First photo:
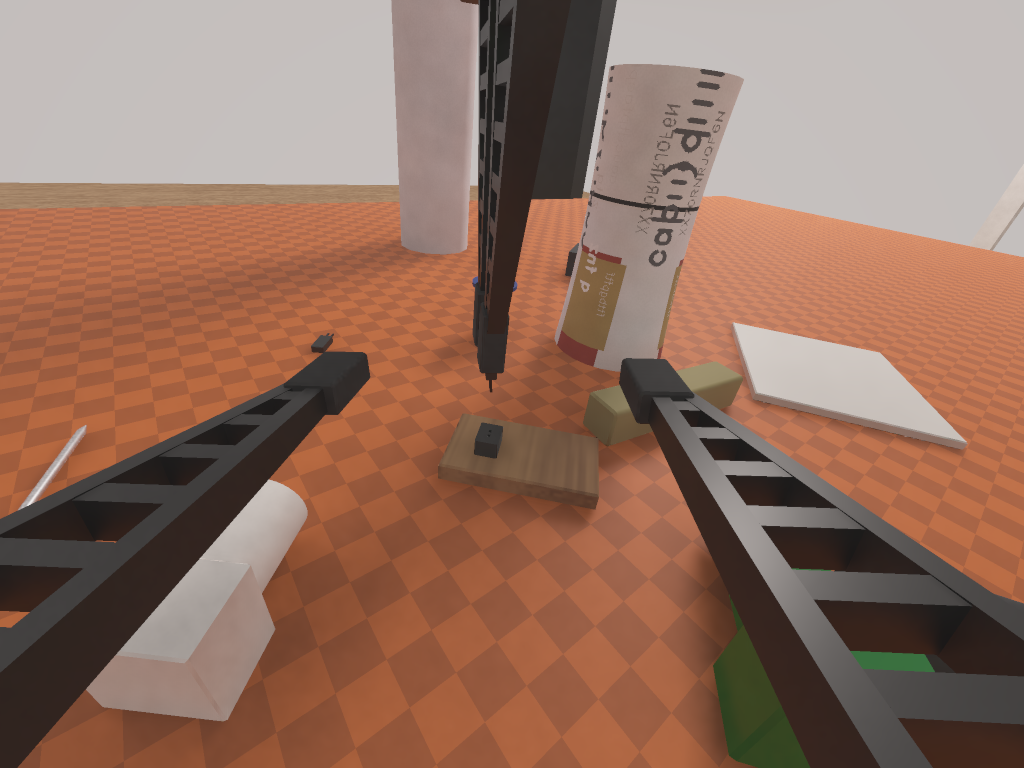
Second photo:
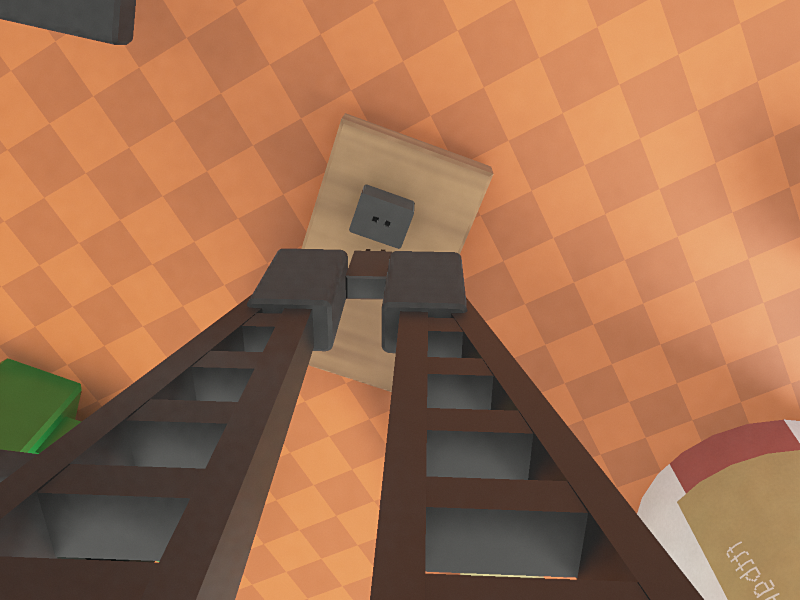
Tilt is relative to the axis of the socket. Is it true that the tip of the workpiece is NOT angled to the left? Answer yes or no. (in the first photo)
yes

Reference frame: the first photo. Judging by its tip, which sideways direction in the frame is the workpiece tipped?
Right

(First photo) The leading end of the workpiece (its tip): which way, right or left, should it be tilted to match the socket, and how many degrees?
Left, 4.6°

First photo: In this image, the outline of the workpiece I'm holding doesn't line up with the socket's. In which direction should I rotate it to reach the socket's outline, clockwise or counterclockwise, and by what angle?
Clockwise, 19.0°.

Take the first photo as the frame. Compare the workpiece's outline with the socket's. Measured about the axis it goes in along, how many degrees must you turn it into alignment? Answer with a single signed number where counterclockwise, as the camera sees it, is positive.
-19.0 degrees

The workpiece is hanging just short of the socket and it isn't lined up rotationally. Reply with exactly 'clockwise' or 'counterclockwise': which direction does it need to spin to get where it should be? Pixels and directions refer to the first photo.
clockwise

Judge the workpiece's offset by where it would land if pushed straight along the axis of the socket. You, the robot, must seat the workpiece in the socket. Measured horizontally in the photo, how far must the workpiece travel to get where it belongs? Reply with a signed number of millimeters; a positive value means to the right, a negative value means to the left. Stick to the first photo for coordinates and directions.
+1 mm

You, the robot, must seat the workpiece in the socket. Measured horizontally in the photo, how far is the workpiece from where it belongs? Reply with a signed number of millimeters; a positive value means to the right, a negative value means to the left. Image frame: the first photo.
-1 mm
